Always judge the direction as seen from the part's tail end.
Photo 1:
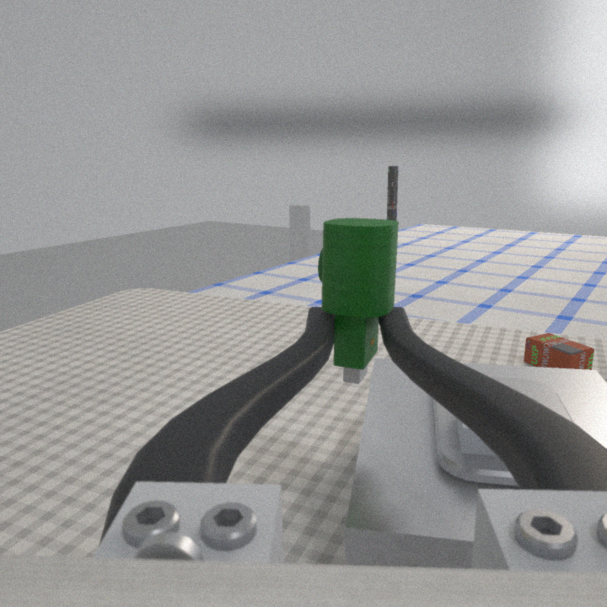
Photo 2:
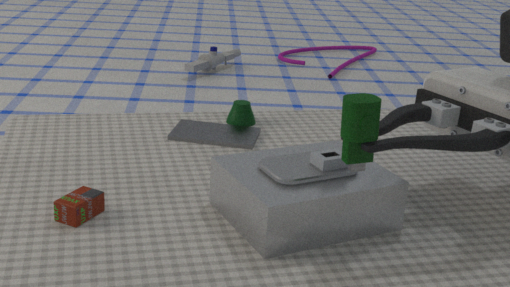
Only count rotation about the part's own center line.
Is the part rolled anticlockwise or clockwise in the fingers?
Clockwise
